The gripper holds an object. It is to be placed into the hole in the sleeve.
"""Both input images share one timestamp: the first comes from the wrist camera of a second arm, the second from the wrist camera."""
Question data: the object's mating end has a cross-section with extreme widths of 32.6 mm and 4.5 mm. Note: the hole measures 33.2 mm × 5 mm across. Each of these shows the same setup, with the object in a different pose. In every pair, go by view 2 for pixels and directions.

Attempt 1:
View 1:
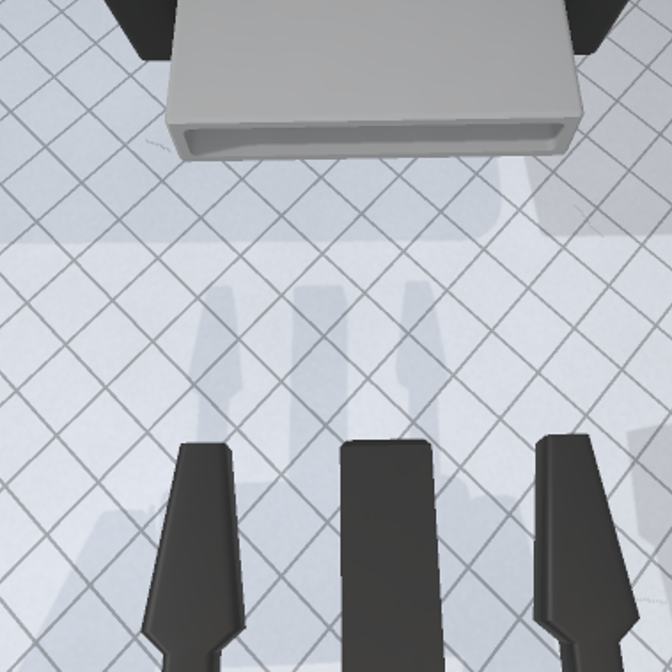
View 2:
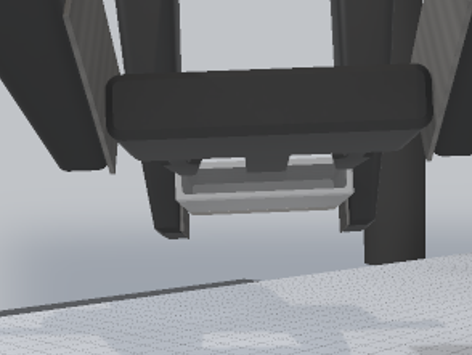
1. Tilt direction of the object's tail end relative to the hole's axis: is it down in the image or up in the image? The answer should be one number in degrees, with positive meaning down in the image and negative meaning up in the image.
0
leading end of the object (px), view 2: (265, 159)

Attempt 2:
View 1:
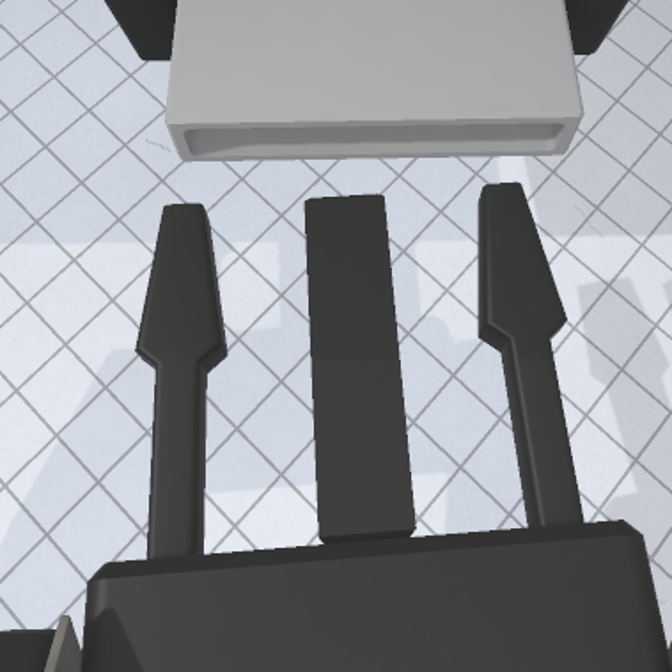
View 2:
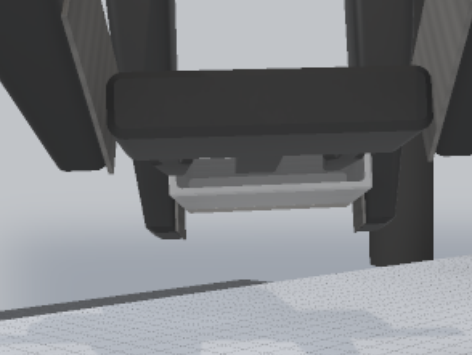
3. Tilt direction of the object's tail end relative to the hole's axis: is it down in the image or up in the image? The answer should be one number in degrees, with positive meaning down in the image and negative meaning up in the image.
0
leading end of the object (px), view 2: (254, 159)

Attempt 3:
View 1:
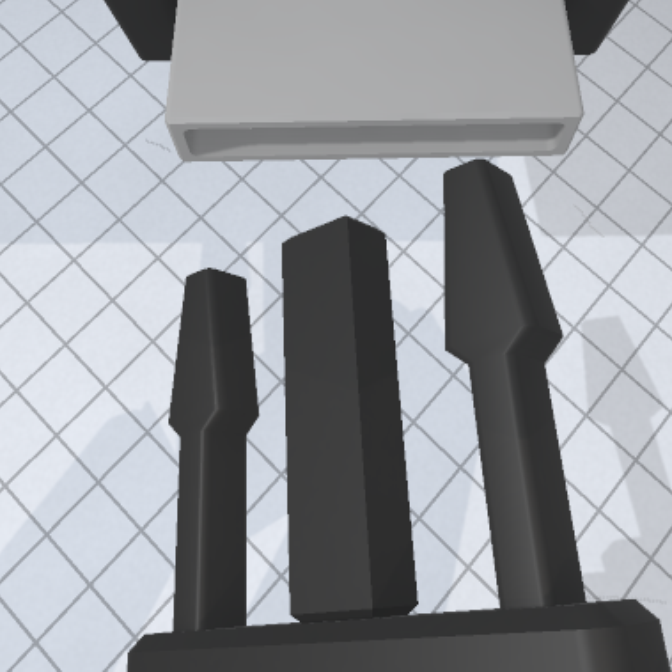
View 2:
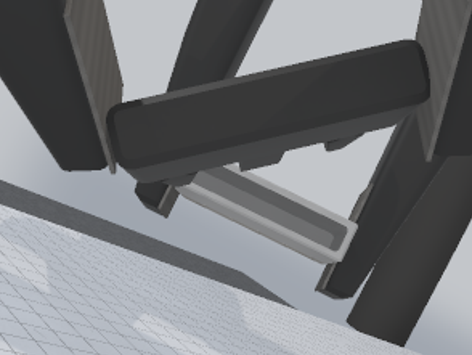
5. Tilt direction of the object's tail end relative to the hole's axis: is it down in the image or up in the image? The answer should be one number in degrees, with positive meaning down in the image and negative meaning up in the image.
1
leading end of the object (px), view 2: (256, 154)

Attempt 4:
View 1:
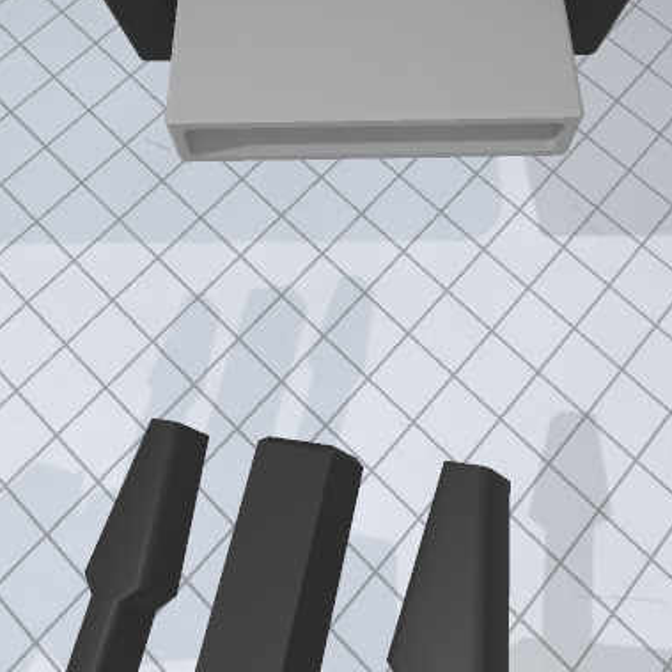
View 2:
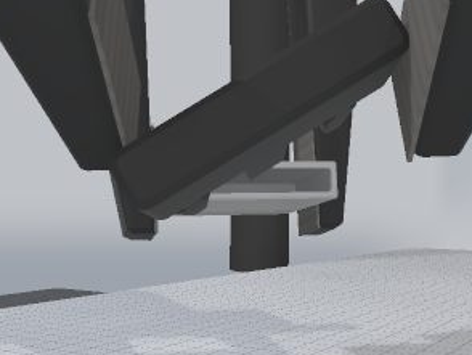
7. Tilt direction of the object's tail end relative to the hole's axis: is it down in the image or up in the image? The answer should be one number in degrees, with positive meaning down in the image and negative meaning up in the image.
1
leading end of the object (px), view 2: (259, 159)

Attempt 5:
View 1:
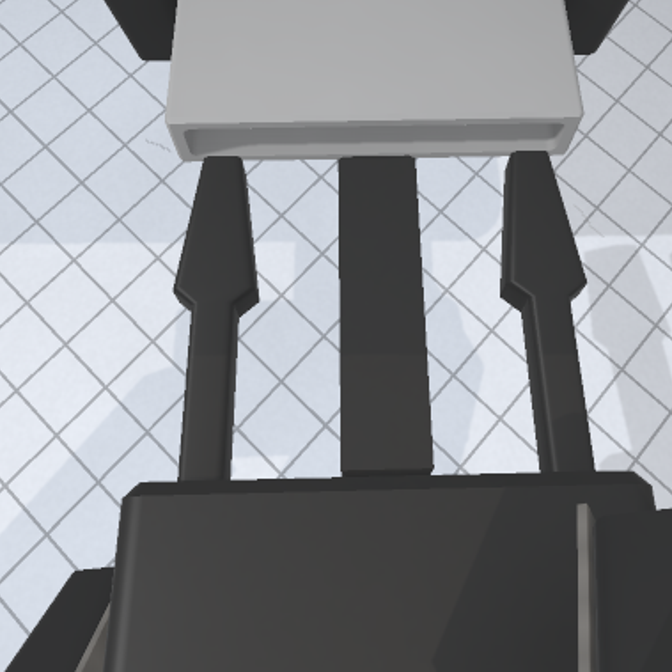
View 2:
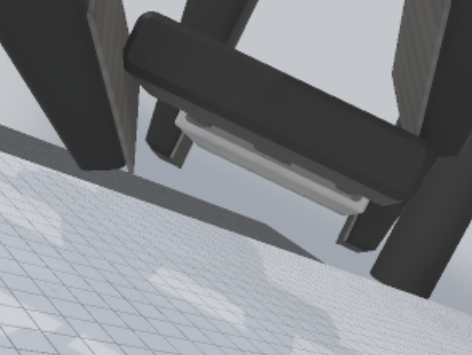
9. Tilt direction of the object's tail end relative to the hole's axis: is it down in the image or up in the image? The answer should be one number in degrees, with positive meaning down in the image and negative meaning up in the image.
0
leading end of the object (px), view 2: (278, 146)

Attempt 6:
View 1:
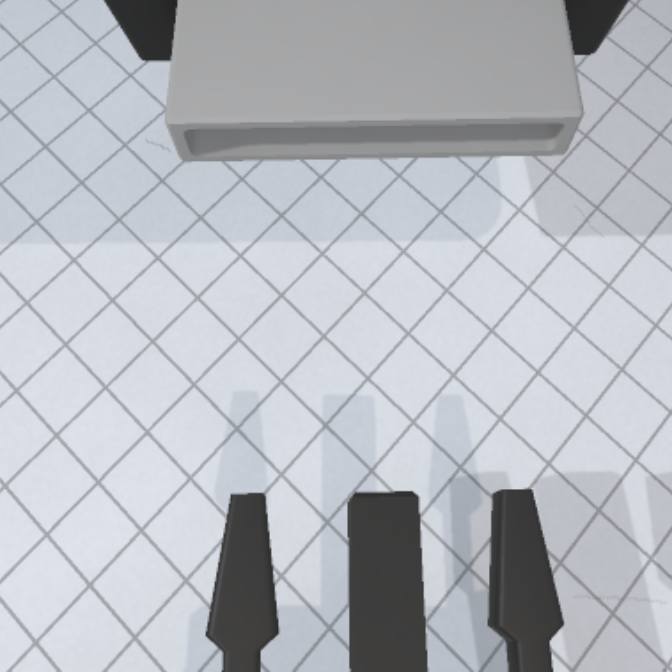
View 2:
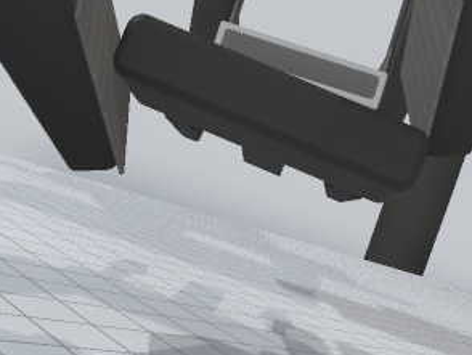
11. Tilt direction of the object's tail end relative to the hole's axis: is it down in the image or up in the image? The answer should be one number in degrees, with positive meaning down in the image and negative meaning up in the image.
0
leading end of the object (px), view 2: (266, 157)
